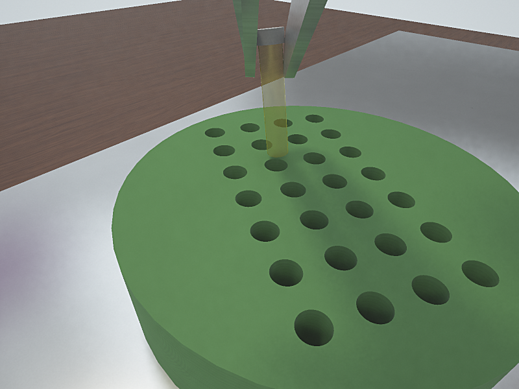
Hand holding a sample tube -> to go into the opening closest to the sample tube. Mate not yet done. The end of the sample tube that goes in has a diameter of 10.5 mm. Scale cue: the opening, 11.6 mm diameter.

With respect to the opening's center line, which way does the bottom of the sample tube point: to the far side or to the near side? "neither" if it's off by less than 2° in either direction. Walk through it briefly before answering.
If it were straight, the sample tube would be seen about 59° from end-on
It's seen about 69° from end-on
Its tail end leans 69 - 59 = 10° to the far side, so its bottom points to the near side
Final answer: near side
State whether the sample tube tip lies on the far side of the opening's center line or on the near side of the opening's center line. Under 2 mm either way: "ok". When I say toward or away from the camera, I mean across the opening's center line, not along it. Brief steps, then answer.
Bottom at (277, 153), opening at (276, 164)
Gap along the axis ≈ 3.4 mm
Pushed straight in, it lands at (277, 159)
Its miss has a component of 5.4 px to the far side
Scale that way ≈ 1.08 px/mm
Offset = 5.4 / 1.08 = 5.0 mm
Final answer: far side
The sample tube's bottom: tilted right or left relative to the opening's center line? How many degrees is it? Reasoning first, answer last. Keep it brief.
Bottom at (277, 153)
50 mm back along its center line: (270, 44)
If it were straight, that would be at (284, 48)
The difference has a component of 14.8 px left
At about 2.39 px/mm, that's 14.8 / 2.39 = 6.2 mm
Its tail end leans asin(6.2 / 50) = 7° that way, so its bottom points right
Final answer: 7° right
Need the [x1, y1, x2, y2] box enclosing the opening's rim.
[264, 158, 287, 171]
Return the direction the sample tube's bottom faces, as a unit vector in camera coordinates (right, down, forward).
[0.09, 0.88, 0.47]
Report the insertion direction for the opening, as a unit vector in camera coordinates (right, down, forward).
[-0.02, 0.79, 0.62]
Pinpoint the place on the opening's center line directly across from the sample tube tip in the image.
(276, 159)
